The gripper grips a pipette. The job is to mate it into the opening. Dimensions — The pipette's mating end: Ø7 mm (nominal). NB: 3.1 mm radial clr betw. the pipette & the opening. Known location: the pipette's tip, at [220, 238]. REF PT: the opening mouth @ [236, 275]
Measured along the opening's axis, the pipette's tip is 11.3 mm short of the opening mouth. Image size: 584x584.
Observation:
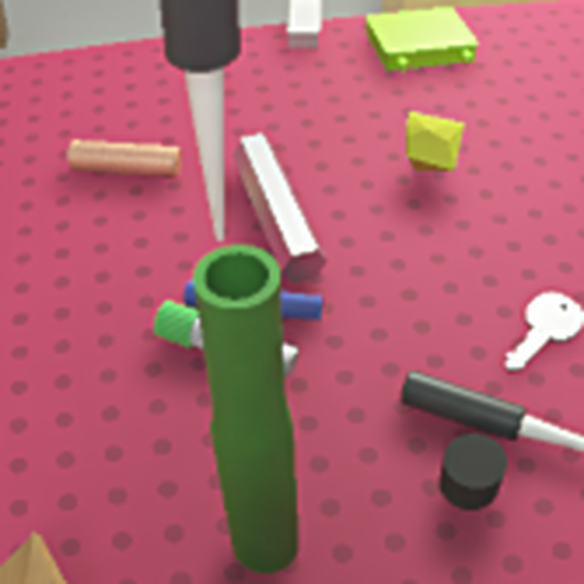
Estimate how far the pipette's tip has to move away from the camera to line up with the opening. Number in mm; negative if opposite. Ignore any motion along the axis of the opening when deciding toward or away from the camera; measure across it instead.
1
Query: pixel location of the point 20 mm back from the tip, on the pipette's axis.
[212, 156]
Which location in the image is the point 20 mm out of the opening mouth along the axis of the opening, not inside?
[229, 201]
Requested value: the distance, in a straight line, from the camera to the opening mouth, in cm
17.6 cm
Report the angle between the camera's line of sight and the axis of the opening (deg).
44
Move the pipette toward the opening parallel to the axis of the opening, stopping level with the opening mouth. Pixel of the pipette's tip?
[224, 278]
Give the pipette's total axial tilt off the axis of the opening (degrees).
0
